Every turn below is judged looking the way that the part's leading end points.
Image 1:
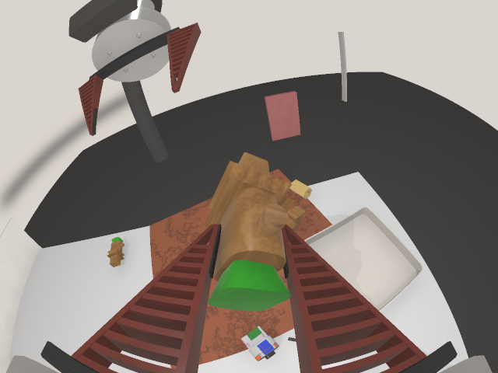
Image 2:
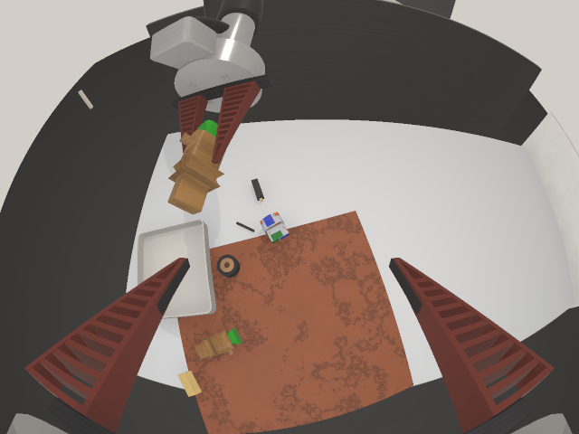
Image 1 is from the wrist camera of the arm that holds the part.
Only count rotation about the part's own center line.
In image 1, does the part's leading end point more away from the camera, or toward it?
Away
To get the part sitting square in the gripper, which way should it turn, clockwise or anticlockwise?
Anticlockwise
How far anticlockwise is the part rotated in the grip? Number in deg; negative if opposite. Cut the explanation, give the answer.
-25
